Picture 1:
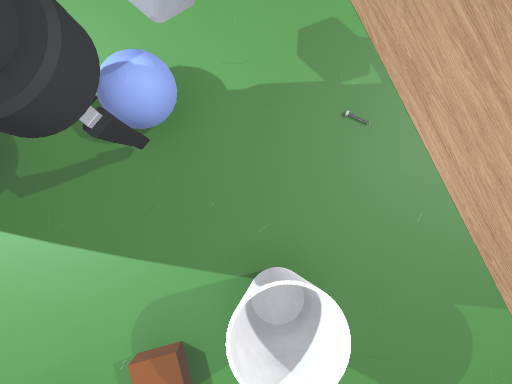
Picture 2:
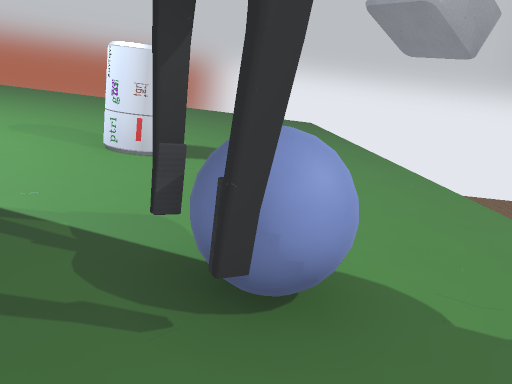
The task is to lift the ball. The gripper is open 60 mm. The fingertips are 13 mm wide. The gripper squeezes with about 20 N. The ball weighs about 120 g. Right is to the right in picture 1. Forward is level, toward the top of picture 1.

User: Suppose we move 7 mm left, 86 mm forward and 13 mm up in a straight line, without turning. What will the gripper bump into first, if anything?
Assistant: The ball
